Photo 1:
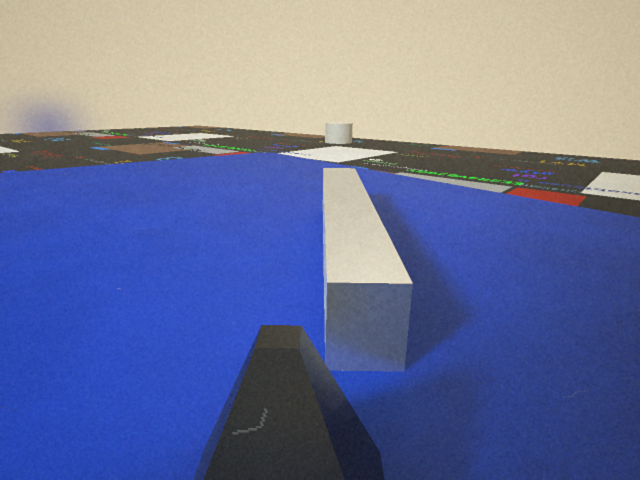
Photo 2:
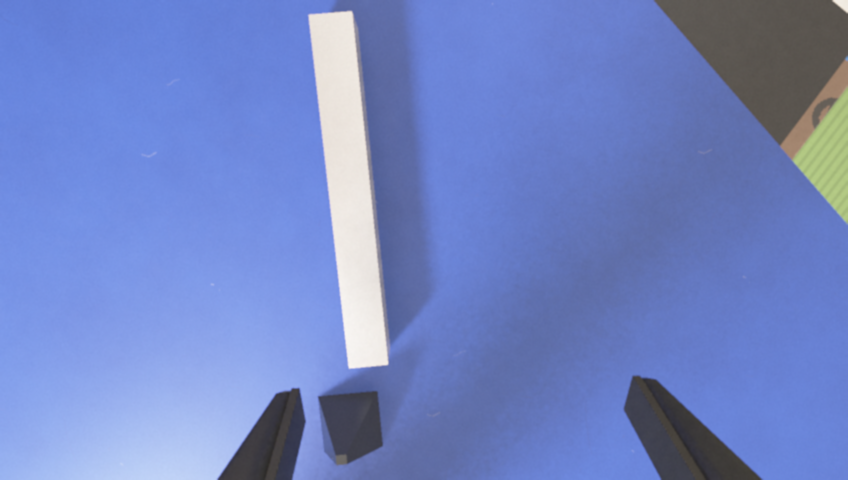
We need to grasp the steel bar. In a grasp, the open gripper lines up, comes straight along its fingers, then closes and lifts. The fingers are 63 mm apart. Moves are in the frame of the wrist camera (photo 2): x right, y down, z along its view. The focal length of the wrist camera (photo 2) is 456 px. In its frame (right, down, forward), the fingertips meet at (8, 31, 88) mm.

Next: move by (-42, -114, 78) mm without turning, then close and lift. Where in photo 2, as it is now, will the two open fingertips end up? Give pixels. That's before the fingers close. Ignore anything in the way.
(244, 12) and (417, 10)

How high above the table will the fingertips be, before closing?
46 mm

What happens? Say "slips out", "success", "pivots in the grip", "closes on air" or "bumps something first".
closes on air

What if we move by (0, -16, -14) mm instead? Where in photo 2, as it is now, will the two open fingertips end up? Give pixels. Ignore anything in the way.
(281, 333) and (663, 321)

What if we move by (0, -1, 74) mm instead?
(358, 326) and (535, 321)

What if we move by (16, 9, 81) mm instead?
(405, 349) and (573, 344)

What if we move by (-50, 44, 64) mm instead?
(202, 467) and (392, 459)

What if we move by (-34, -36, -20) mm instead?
(40, 209) and (461, 198)

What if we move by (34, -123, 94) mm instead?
(450, 9) and (606, 7)

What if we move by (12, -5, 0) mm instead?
(365, 376) and (687, 365)
